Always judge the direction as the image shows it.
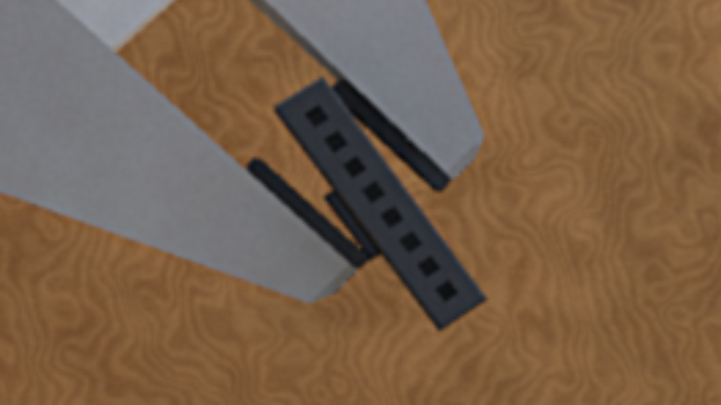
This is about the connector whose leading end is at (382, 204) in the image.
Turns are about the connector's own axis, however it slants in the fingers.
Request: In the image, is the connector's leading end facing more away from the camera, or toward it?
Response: Toward
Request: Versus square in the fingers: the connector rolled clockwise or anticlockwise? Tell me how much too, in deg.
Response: 11 deg clockwise
